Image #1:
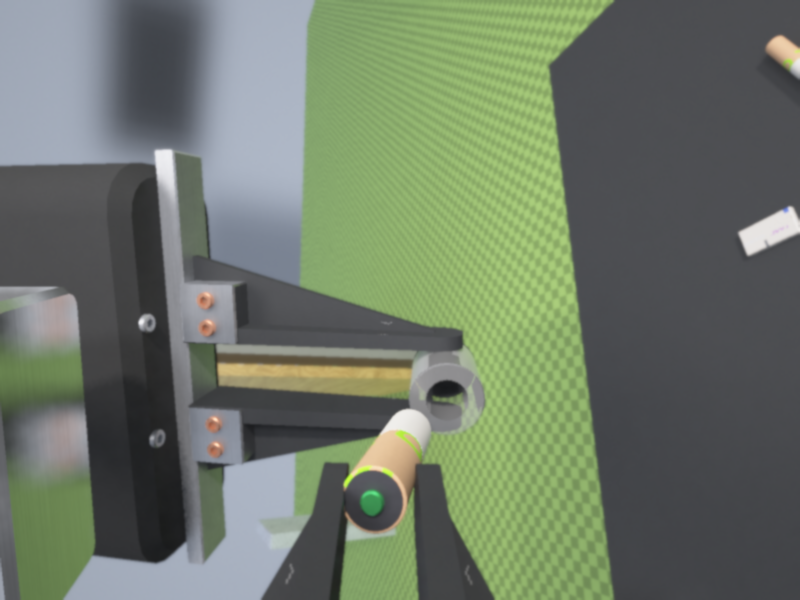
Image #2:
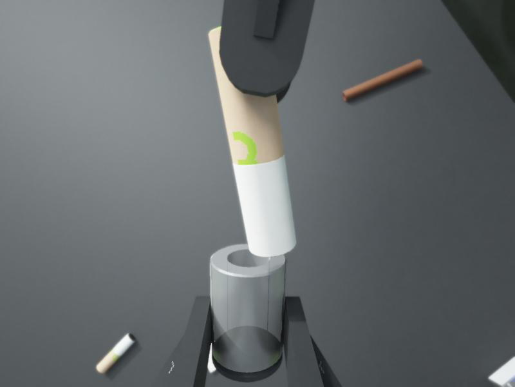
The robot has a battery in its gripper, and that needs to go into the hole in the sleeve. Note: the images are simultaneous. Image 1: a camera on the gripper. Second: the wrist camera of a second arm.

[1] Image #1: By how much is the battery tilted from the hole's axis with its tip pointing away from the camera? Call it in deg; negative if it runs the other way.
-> 11

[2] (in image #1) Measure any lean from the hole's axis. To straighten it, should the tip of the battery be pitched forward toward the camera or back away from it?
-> The tip should be pitched forward toward the camera.

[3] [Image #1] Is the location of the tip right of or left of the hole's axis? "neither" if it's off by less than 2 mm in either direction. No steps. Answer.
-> Left

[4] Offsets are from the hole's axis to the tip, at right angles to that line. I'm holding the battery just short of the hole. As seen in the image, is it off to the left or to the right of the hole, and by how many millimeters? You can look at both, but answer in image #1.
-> To the left, 9 mm

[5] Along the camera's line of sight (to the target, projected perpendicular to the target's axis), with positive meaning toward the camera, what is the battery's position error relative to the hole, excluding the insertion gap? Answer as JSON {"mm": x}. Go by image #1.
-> {"mm": -5}

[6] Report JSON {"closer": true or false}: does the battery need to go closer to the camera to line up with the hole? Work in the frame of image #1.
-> {"closer": true}

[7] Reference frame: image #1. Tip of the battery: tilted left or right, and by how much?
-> Right by 5°

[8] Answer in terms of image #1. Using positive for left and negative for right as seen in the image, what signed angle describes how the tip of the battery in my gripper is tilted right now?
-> -5°
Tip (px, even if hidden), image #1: (409, 430)
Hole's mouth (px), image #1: (447, 400)
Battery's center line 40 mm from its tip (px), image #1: (378, 491)
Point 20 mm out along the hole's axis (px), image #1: (450, 434)
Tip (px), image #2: (272, 245)
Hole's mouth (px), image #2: (248, 257)
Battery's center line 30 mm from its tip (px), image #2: (250, 107)
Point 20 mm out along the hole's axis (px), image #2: (249, 180)
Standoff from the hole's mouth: 7 mm
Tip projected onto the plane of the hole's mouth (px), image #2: (271, 274)
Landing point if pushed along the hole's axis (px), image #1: (410, 419)
